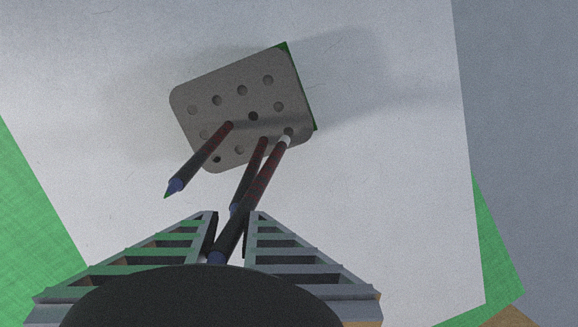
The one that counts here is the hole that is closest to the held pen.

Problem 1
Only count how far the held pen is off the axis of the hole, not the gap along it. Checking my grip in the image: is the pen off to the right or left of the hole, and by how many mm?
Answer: Left, 1 mm
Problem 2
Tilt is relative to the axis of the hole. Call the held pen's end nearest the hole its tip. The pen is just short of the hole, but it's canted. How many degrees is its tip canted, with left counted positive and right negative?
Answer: -7°
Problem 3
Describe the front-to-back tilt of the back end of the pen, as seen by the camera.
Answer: Leaning away from the camera
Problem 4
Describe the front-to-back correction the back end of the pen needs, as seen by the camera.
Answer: Leaning toward the camera
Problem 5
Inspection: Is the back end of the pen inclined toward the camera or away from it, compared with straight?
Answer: The back end is inclined 3° away from the camera.
